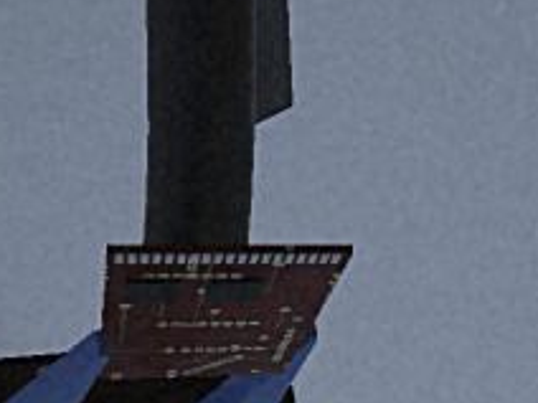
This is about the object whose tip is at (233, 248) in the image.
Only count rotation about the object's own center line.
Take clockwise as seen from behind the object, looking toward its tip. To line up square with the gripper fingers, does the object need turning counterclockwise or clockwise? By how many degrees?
6° clockwise
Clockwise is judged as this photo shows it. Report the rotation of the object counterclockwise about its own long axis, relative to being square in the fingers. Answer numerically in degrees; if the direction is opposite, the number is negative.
-6
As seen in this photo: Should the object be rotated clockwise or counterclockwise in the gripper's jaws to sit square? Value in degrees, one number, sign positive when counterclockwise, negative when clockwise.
6
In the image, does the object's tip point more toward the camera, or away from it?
Toward
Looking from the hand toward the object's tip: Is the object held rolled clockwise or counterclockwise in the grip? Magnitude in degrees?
6° counterclockwise
